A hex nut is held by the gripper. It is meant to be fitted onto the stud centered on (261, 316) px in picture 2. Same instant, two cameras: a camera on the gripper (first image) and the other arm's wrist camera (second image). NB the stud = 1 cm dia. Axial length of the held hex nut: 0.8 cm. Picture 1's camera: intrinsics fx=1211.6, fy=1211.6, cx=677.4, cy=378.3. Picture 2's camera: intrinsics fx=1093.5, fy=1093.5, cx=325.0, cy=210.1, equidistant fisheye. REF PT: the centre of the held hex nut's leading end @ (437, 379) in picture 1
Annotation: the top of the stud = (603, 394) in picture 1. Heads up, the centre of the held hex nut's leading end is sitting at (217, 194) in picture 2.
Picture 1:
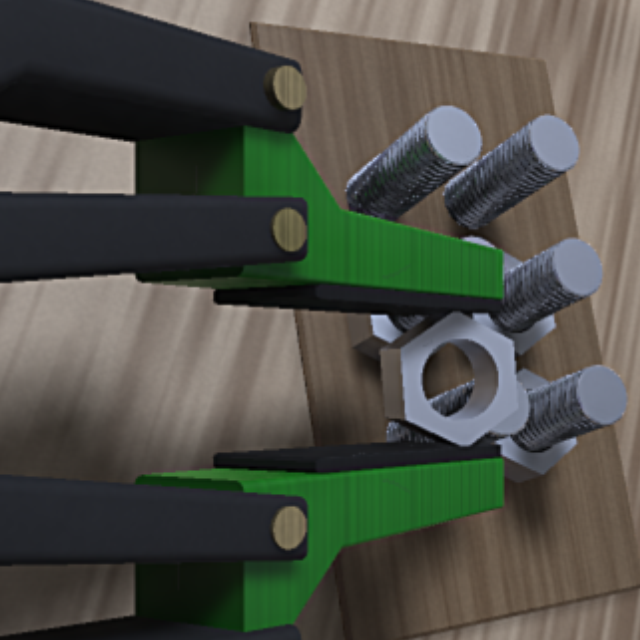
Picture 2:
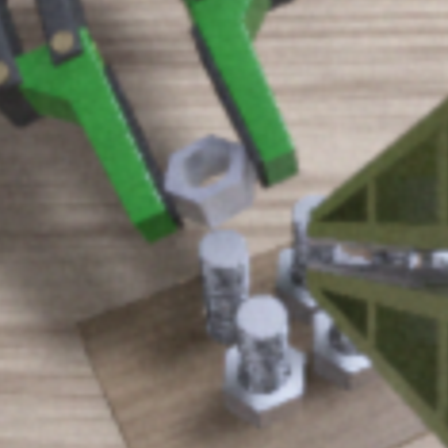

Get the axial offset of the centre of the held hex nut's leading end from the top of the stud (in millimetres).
2 mm
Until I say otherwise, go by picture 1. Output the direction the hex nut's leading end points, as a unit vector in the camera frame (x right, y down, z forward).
[-0.53, 0.00, 0.85]
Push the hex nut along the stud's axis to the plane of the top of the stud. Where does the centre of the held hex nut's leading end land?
(430, 382)
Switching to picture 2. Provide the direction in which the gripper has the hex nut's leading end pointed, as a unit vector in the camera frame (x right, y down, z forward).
[0.23, 0.64, 0.74]
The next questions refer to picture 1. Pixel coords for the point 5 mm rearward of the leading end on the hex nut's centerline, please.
(451, 379)
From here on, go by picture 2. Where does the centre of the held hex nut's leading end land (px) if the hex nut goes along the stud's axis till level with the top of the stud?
(218, 201)
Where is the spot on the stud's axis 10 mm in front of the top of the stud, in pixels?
(260, 285)
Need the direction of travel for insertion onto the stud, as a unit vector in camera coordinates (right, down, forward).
[-0.03, 0.63, 0.77]
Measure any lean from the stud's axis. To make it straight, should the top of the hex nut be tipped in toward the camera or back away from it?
It should be tipped 3 degrees in toward the camera.
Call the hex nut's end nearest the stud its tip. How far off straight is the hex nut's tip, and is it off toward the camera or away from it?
3°, toward the camera
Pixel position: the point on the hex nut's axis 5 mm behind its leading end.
(210, 178)
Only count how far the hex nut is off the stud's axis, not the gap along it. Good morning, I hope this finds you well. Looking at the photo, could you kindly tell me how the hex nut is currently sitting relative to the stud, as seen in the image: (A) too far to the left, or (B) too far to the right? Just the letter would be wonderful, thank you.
A
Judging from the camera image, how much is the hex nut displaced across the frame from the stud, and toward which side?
7 mm toward the left
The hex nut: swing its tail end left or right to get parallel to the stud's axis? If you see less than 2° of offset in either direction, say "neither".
right
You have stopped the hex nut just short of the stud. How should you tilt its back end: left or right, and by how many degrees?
Right, 15°
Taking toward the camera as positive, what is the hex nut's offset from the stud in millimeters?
-29 mm
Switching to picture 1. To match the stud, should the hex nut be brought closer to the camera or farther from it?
Farther
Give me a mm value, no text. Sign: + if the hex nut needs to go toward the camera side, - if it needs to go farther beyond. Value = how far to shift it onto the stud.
-27
